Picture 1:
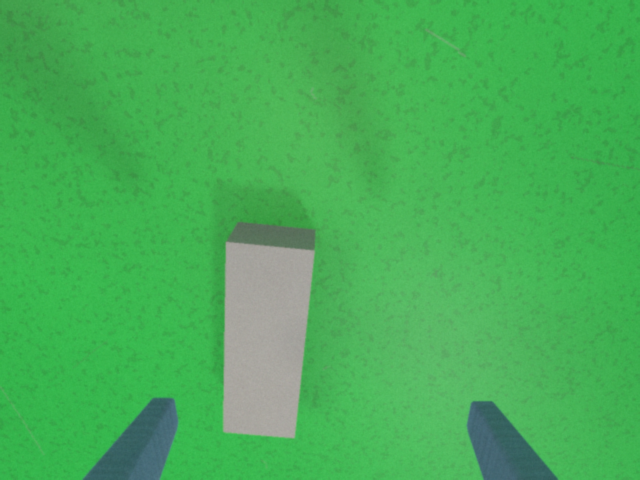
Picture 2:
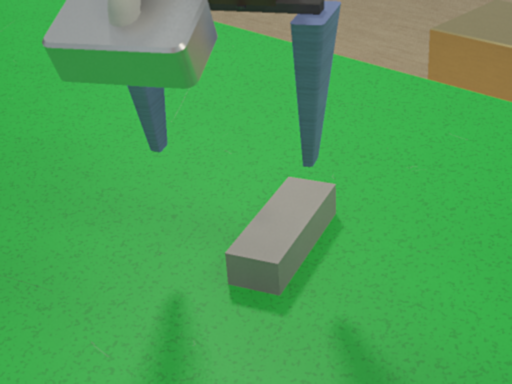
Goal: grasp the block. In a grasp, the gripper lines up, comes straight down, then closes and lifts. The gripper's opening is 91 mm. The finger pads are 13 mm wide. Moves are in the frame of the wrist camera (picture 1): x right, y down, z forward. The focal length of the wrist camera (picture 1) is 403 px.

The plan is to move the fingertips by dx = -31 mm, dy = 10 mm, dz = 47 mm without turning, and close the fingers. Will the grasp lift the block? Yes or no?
No

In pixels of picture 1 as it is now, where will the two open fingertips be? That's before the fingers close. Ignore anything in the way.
(142, 388) and (354, 390)

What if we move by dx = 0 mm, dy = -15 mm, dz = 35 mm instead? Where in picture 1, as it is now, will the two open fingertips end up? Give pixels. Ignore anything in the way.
(207, 336) and (436, 338)

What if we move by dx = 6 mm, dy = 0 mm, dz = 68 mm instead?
(240, 351) and (429, 352)

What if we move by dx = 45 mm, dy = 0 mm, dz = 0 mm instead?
(320, 411) and (613, 414)

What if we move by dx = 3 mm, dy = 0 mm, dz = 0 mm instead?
(185, 411) and (477, 414)
